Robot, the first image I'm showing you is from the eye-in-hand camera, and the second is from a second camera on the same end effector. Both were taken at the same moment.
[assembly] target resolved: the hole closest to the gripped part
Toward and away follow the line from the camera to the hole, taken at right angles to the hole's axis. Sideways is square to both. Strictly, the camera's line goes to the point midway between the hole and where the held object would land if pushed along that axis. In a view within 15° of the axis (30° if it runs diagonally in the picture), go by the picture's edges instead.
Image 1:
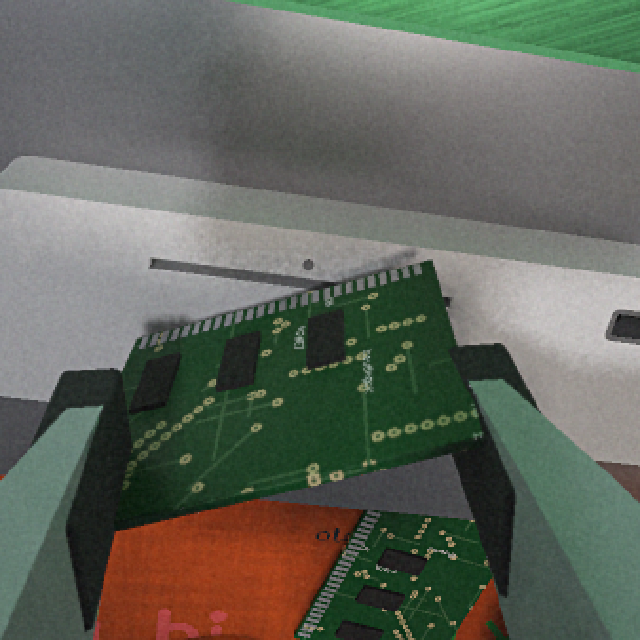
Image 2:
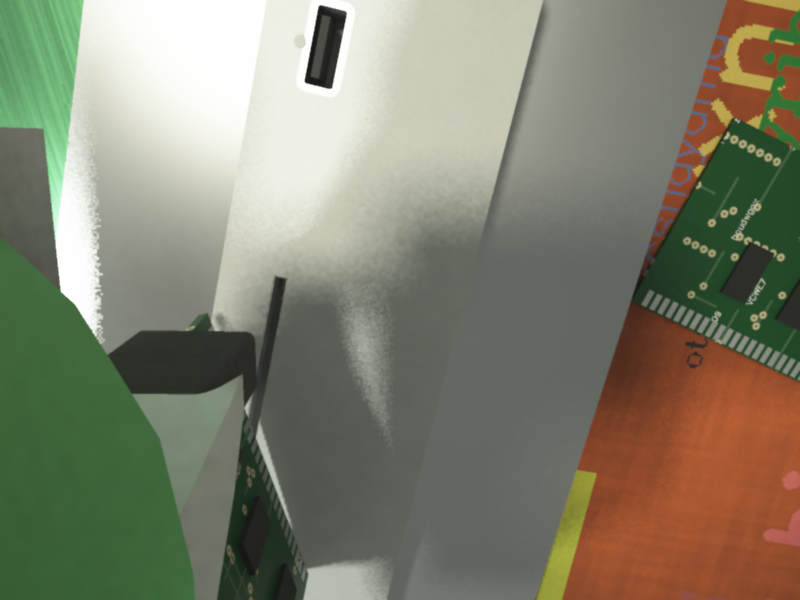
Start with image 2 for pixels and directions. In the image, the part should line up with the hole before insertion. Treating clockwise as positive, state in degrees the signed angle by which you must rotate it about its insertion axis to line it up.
+28°
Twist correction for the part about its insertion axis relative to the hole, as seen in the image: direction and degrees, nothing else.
clockwise 28°
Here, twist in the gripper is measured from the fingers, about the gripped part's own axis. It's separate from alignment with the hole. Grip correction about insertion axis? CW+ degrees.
+16°
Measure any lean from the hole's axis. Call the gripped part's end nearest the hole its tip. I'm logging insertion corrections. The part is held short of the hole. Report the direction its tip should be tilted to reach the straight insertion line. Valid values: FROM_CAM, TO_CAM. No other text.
FROM_CAM
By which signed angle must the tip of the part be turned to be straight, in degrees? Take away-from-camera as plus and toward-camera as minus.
+5°
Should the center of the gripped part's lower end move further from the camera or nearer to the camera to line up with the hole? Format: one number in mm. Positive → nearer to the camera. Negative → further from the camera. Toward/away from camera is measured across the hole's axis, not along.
3.3
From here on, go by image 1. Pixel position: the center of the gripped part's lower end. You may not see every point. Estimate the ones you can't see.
(281, 303)
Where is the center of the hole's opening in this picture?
(304, 284)
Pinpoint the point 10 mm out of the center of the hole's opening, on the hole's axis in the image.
(307, 315)
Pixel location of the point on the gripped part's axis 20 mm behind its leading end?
(273, 375)
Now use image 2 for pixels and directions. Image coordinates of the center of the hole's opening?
(252, 422)
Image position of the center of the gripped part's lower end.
(257, 452)
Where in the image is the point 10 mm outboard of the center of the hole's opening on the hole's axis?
(240, 447)
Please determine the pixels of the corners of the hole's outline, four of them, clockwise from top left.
(274, 278), (286, 281), (233, 552), (222, 550)
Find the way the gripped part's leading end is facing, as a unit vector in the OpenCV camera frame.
[0.01, -0.32, 0.95]
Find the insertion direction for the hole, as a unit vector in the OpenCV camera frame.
[-0.01, -0.24, 0.97]
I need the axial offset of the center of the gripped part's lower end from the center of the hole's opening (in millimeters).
3.6 mm
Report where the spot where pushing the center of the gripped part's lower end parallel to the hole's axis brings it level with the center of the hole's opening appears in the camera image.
(261, 443)
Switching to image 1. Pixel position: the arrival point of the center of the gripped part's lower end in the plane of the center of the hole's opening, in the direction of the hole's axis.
(281, 292)
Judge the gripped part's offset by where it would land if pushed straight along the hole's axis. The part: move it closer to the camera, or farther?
Closer
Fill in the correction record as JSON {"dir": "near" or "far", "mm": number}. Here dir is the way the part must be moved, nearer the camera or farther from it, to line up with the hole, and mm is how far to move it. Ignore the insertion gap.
{"dir": "near", "mm": 1.3}
